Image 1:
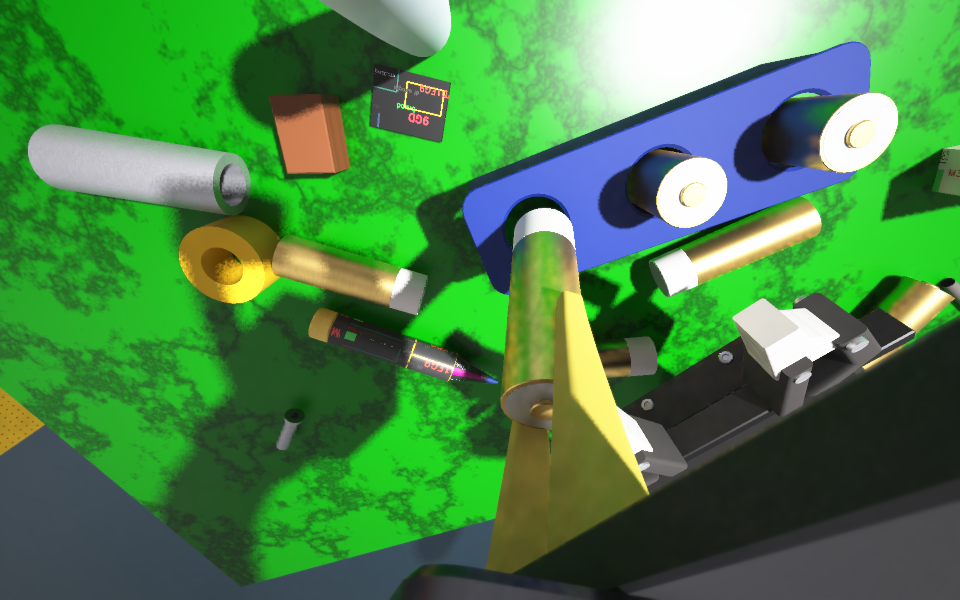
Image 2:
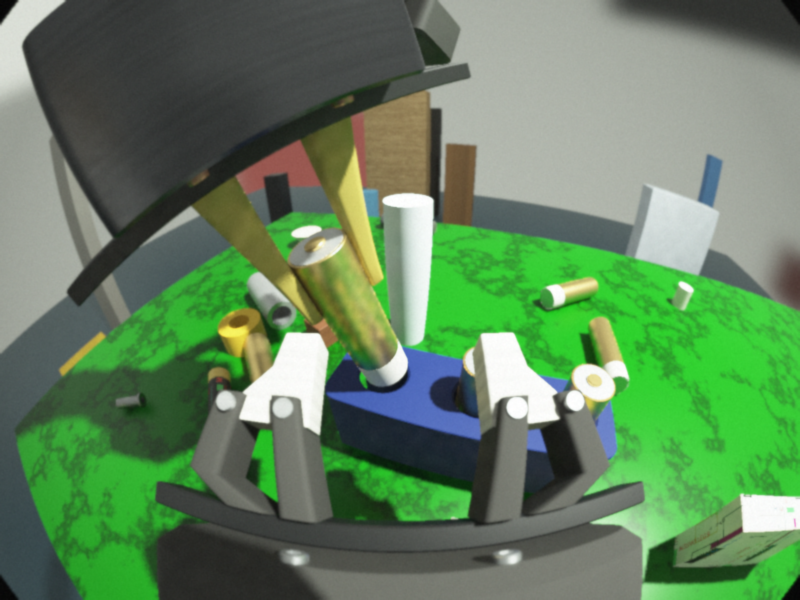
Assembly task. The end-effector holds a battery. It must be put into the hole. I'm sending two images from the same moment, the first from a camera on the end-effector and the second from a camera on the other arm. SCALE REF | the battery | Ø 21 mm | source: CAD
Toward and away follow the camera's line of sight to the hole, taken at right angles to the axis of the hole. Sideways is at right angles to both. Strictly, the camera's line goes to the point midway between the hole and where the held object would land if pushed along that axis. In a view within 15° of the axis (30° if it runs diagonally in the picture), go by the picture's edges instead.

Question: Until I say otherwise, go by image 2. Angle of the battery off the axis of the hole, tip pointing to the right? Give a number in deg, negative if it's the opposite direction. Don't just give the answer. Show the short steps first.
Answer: Tip at (385, 367)
50 mm back along its center line: (340, 290)
If it were straight, that would be at (380, 271)
The difference has a component of 39.8 px to the left
At about 2.77 px/mm, that's 39.8 / 2.77 = 14.4 mm
Its rear end leans asin(14.4 / 50) = 17° that way, so its tip points to the right
So: +17
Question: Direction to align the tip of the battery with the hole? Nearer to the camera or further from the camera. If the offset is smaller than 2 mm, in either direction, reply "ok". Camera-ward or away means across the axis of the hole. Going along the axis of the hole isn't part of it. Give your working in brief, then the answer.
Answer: Image 2: tip at (385, 367), hole at (383, 373)
Image 1: tip at (543, 233), hole at (536, 228)
Let g be the gap along the axis, d the offset away from image 2's camera, and s the offset to the right in image 2
s ≈ 1.1 mm
In image 2 it looks 2.7 mm out along the axis: 0.68 g + 0.74 d = 2.7
In image 1 it looks 2.5 mm out along the axis: 0.28 g - 0.9 d - 0.34 s = 2.5
Solving: g = 5.6 mm, d = -1.5 mm
So: ok
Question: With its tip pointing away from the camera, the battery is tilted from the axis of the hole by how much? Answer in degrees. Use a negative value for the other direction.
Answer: +9
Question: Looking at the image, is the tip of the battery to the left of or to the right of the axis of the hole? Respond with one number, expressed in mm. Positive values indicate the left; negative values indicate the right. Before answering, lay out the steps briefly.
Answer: Tip at (385, 367), hole at (383, 373)
Gap along the axis ≈ 5.6 mm
Pushed straight in, it lands at (386, 375)
Its miss has a component of 2.3 px to the right
Scale that way ≈ 2.08 px/mm
Offset = 2.3 / 2.08 = 1.1 mm
So: -1.1
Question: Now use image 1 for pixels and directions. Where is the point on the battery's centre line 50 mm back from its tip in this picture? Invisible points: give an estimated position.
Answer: (545, 339)
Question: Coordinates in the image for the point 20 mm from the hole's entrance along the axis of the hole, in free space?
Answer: (543, 245)
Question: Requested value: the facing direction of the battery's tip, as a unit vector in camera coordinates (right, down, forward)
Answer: [0.09, -0.69, 0.72]
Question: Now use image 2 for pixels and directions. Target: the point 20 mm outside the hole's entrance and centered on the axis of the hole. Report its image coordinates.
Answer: (381, 342)
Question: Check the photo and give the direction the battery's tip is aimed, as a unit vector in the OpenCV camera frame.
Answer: [0.29, 0.69, 0.66]
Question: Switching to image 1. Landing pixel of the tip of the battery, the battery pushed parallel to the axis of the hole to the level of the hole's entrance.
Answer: (541, 229)
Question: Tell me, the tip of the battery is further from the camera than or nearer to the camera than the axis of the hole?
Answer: Further
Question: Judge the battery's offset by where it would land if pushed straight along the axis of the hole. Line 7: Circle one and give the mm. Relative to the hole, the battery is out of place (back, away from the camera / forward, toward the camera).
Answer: Back, away from the camera, 1.0 mm
